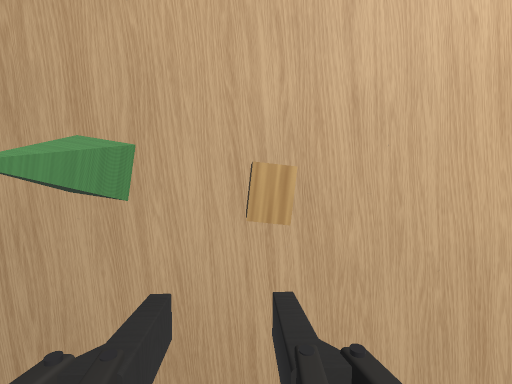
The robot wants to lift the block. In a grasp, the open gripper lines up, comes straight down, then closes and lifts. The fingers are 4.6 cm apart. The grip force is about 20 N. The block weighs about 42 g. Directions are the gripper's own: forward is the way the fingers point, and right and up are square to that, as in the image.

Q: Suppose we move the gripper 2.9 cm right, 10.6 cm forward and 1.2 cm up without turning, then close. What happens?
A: The fingers miss it, and close on air.

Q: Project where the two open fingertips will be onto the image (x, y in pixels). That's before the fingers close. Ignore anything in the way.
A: (239, 237) and (293, 236)
